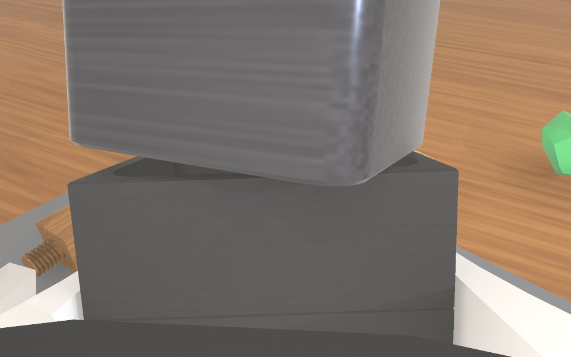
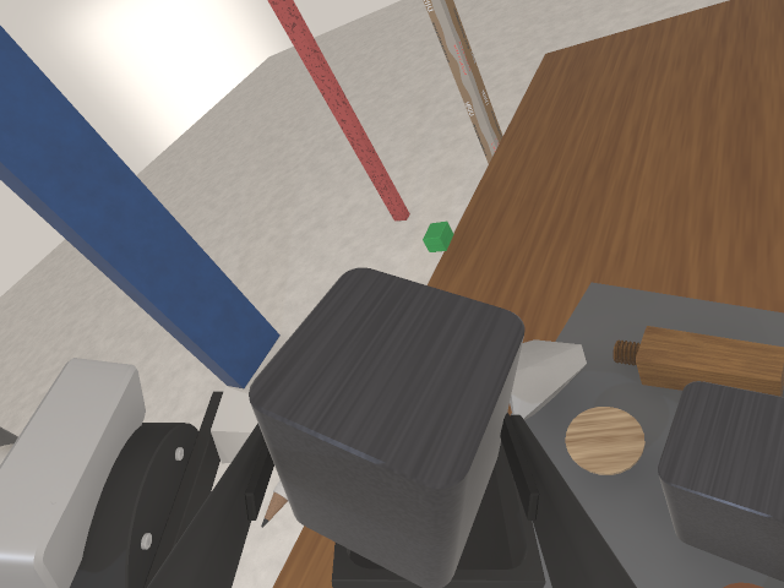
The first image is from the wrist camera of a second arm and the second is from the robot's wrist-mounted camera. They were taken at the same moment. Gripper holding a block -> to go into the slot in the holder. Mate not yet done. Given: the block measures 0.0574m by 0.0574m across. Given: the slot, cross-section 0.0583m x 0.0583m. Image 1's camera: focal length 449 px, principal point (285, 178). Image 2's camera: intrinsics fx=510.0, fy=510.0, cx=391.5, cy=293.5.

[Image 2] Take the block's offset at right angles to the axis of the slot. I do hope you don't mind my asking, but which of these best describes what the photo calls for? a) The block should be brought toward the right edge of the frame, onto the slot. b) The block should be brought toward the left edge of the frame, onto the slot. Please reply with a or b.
a
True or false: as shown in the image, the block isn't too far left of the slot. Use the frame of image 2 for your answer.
False
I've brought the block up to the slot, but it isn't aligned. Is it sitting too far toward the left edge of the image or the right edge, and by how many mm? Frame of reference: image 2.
The left edge, 12 mm
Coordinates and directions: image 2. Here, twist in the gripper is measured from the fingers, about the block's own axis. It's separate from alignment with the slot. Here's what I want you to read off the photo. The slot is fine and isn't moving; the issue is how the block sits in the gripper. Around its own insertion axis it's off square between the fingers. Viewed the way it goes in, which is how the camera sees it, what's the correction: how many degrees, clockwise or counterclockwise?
26 degrees counterclockwise
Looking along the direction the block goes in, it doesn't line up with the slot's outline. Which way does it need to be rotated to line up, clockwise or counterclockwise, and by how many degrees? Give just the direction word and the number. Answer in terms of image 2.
counterclockwise 26
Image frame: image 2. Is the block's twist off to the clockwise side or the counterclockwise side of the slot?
clockwise
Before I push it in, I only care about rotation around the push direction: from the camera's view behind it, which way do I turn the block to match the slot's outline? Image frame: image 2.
Counterclockwise
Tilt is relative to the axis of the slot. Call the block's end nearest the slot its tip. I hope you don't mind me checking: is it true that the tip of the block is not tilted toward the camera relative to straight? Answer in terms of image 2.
Yes
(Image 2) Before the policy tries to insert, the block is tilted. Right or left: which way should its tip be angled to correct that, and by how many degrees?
Left, 2 degrees
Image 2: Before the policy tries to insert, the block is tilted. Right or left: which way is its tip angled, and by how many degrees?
Right, 2 degrees
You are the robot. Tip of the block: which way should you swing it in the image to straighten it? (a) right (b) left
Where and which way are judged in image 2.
b
